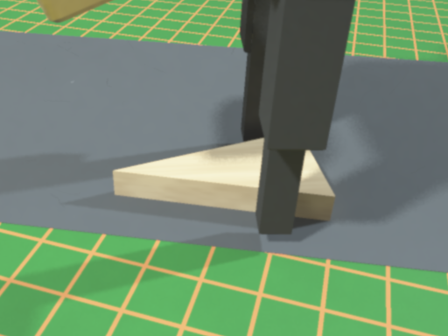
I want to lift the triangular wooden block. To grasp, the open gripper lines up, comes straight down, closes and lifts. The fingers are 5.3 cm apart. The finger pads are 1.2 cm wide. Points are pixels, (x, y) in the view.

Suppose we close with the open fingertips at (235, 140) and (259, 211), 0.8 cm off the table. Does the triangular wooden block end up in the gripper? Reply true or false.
true
